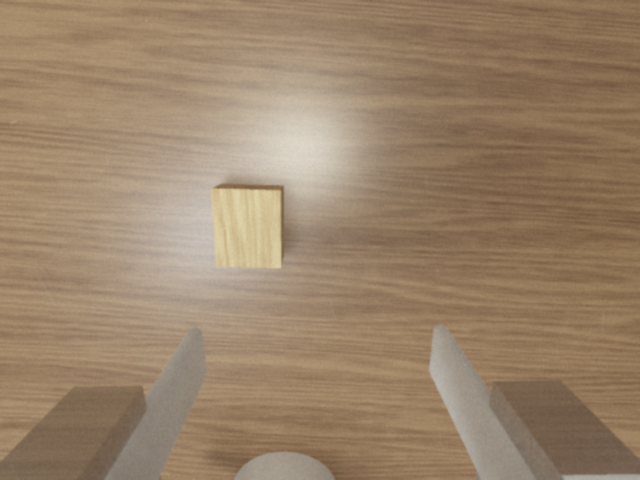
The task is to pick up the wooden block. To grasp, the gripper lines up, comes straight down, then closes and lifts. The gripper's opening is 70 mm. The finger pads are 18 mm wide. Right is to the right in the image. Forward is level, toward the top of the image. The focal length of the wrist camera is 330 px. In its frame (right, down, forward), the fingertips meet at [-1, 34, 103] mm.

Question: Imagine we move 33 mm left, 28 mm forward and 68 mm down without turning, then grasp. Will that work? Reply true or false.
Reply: true

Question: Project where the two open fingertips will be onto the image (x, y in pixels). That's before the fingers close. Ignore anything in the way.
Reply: [177, 214] and [322, 213]

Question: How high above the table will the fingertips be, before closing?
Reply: 3 mm

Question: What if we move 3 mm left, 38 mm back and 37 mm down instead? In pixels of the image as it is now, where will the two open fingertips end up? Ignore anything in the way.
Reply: [233, 372] and [389, 370]

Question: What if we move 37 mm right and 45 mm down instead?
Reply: [321, 287] and [479, 285]

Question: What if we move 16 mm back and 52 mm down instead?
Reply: [243, 313] and [391, 311]
